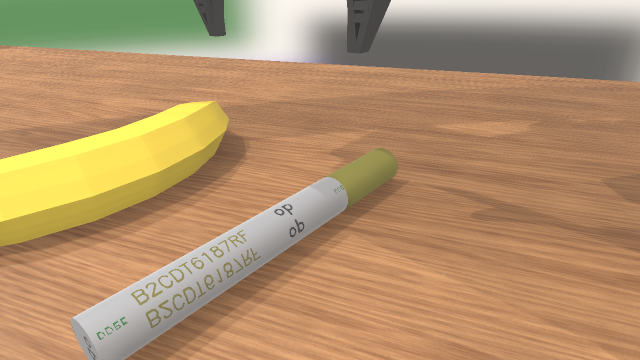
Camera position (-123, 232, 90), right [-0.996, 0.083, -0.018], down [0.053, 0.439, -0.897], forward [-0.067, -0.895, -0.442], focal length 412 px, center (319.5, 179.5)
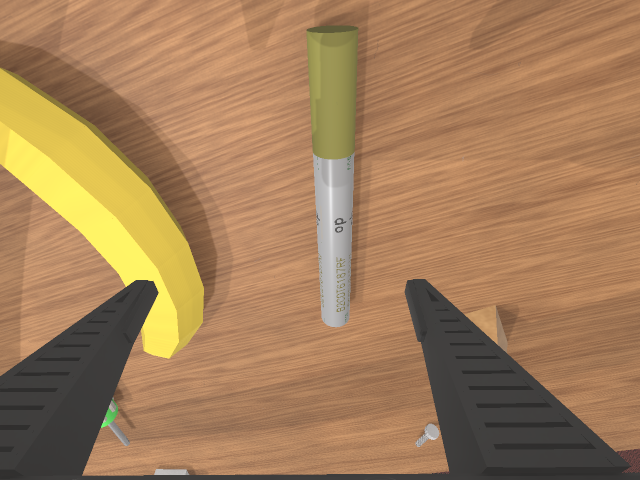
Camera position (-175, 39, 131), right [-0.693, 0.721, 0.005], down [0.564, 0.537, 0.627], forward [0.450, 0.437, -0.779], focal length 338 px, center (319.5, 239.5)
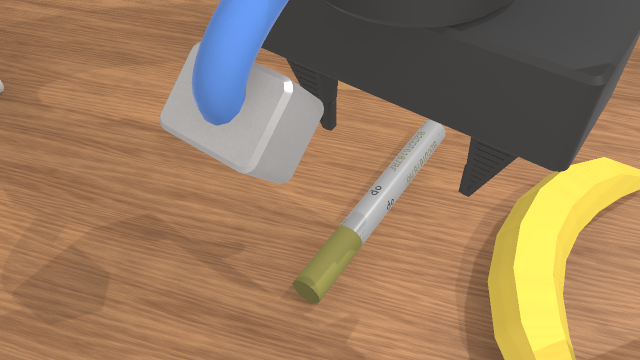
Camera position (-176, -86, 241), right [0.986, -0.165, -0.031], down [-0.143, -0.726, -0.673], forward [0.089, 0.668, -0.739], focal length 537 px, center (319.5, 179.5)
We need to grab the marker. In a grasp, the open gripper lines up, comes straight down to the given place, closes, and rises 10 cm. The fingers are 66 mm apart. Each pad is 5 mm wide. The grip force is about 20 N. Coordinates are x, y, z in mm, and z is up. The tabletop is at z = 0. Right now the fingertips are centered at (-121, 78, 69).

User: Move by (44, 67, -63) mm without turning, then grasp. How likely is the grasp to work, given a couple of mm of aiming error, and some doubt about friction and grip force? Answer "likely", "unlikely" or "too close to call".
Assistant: likely
